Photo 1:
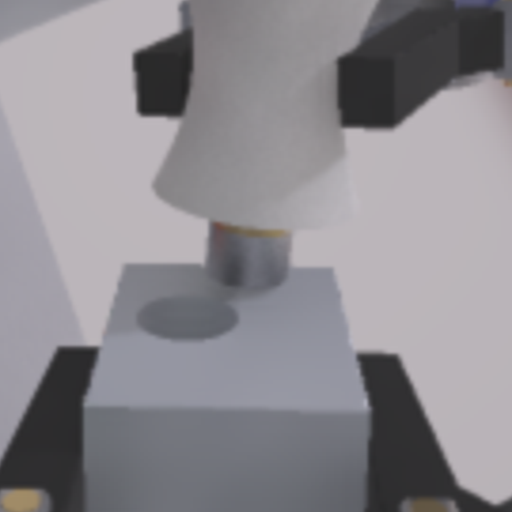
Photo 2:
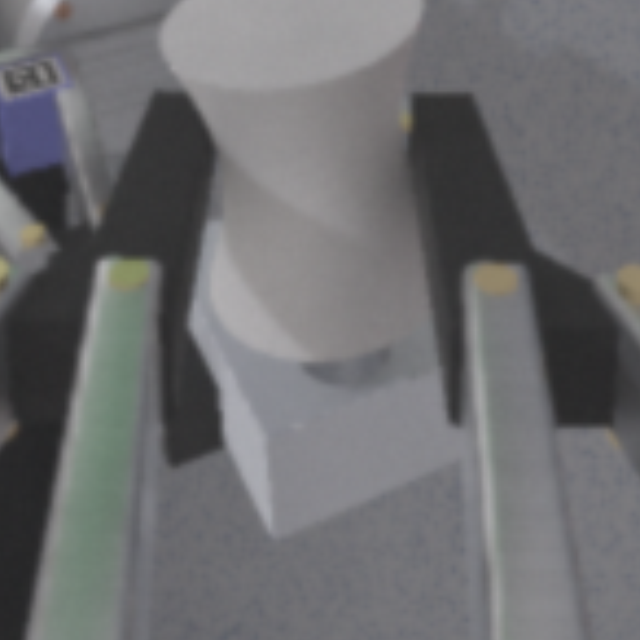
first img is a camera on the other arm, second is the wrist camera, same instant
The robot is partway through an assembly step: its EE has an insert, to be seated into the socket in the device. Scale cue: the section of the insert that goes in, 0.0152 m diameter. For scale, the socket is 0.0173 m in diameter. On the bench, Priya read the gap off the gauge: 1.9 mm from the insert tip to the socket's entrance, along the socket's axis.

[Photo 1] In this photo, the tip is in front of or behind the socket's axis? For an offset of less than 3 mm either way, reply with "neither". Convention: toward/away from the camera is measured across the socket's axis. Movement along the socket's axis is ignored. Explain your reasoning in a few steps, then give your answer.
Photo 1: tip at [245, 273], socket at [187, 317]
Photo 2: tip at [344, 347], socket at [360, 282]
Let g be the gap along the axis, d the offset away from photo 1's camera, and s the offset to the right in photo 1
s ≈ 10.0 mm
In photo 1 it looks 7.7 mm out along the axis: 0.9 g + 0.43 d - 0.01 s = 7.7
In photo 2 it looks -9.0 mm out along the axis: 0.79 g - 0.55 d - 0.26 s = -9.0
Solving: g = 1.8 mm, d = 14.3 mm
So: behind
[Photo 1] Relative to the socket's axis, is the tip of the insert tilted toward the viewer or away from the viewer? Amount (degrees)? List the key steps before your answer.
If it were straight, the insert would be seen about 67° from end-on
It's seen about 68° from end-on
Its tail end leans 68 - 67 = 1° away from the viewer, so its tip points toward the viewer
So: toward, 1 deg
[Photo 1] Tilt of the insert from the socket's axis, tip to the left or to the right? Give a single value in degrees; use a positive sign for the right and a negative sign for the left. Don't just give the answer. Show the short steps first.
Tip at [245, 273]
30 mm back along its center line: [264, 114]
If it were straight, that would be at [249, 113]
The difference has a component of 15.7 px to the right
At about 5.74 px/mm, that's 15.7 / 5.74 = 2.7 mm
Its tail end leans asin(2.7 / 30) = 5° that way, so its tip points to the left
So: -5
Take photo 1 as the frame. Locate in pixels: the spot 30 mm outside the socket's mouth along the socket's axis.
[188, 145]
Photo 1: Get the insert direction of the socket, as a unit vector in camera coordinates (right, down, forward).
[-0.01, 0.97, 0.22]
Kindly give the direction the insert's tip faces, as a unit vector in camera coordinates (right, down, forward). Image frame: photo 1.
[-0.11, 0.97, 0.21]
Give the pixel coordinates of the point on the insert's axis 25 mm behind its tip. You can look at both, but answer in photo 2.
[322, 209]
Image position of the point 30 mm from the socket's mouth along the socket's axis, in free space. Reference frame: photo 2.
[350, 120]
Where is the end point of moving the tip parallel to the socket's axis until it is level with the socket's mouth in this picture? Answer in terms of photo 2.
[345, 358]
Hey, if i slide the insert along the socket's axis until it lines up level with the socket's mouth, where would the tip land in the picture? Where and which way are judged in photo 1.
[245, 283]
